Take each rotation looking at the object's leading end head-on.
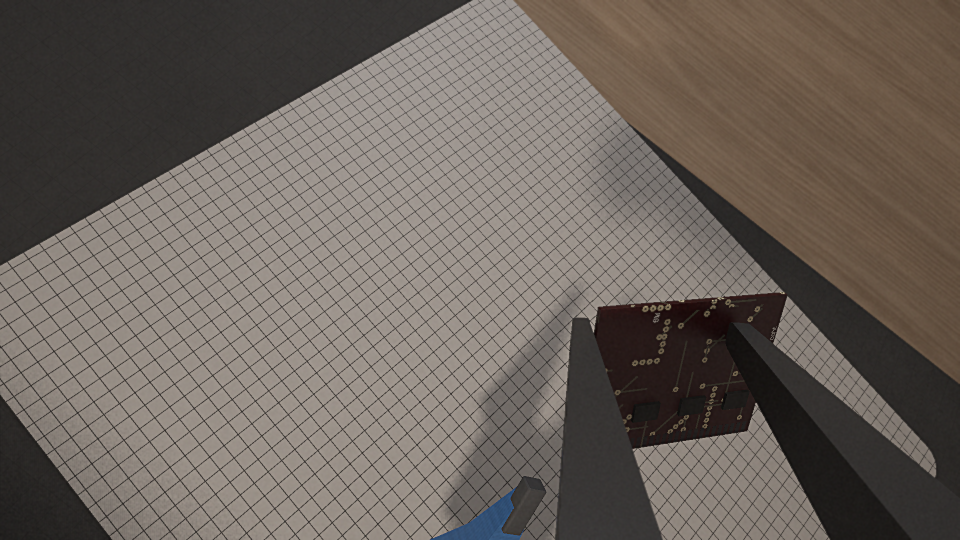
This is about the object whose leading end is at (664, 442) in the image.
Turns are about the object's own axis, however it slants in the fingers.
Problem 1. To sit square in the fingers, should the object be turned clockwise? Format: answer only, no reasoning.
no
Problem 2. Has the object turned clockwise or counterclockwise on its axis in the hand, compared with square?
clockwise
